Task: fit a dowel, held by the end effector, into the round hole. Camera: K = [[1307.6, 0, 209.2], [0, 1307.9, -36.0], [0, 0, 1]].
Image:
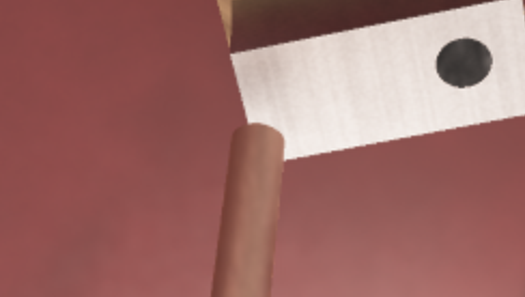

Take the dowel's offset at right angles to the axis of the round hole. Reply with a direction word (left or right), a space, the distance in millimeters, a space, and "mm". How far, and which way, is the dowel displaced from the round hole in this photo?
left 33.4 mm

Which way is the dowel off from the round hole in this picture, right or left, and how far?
Left, 33.4 mm

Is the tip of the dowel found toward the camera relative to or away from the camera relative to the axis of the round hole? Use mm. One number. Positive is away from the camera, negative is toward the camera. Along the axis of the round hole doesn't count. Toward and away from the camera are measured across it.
2.5

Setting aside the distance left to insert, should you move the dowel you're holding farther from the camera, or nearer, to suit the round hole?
Nearer

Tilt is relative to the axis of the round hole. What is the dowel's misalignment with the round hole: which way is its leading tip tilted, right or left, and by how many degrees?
Right, 9 degrees

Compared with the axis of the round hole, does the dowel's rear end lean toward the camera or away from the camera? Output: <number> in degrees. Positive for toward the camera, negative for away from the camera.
-18

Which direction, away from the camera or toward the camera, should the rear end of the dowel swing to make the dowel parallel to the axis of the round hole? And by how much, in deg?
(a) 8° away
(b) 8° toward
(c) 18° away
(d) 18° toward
d

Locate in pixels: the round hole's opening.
(463, 63)

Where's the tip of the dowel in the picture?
(258, 136)

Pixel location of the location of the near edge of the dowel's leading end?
(254, 122)

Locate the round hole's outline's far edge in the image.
(466, 87)

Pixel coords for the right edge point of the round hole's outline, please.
(492, 58)

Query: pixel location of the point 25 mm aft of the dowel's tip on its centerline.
(243, 274)

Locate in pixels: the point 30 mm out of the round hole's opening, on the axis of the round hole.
(496, 167)

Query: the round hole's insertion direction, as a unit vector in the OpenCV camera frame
[0.03, -0.41, 0.91]

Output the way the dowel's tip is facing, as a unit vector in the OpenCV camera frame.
[0.11, -0.69, 0.72]

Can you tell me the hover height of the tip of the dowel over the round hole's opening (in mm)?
8.9 mm

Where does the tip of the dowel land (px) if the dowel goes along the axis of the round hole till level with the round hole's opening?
(258, 107)

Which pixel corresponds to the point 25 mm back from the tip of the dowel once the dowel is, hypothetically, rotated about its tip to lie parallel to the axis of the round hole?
(260, 232)
